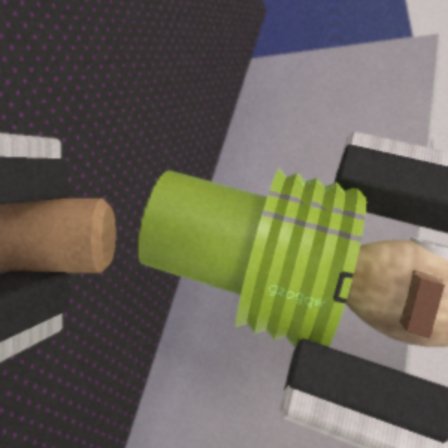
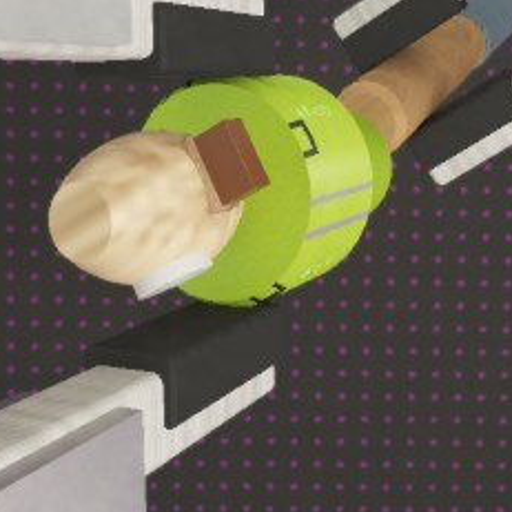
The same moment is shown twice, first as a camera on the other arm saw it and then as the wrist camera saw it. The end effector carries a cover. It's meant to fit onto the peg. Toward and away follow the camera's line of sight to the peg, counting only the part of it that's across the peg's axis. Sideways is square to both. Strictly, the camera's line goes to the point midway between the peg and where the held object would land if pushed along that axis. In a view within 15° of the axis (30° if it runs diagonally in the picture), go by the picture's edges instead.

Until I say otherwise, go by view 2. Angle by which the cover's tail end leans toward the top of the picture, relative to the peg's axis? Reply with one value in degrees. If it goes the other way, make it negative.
14
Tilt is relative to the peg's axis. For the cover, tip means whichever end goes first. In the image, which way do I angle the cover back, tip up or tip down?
Tip up
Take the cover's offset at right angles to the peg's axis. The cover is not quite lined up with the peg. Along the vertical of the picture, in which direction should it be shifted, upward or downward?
Upward
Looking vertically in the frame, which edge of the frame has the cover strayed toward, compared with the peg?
The bottom edge
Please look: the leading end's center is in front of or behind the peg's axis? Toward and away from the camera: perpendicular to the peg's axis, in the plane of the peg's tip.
Behind
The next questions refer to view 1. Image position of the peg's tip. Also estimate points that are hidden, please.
(109, 235)
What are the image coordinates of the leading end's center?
(156, 216)
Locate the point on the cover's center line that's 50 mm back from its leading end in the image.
(405, 290)
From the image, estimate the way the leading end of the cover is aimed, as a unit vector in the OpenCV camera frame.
[-0.93, -0.25, 0.28]
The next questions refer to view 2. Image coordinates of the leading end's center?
(341, 164)
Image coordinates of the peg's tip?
(366, 122)
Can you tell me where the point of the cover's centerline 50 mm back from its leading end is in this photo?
(161, 204)
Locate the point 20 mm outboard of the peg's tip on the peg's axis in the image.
(320, 161)
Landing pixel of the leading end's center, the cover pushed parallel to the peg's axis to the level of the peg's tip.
(361, 146)
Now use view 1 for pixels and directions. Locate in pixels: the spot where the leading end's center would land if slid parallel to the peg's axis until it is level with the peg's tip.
(113, 216)
